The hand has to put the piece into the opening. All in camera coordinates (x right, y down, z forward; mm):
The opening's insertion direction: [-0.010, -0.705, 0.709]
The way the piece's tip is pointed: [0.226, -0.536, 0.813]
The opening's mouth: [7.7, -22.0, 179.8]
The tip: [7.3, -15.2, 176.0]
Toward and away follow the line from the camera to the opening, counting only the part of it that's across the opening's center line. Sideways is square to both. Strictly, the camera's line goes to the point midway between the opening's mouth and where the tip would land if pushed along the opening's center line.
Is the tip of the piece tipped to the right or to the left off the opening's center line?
right
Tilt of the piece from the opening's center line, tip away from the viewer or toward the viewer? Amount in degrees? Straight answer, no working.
13 degrees away
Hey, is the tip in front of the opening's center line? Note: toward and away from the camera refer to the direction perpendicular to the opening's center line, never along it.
no
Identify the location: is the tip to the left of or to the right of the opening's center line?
left
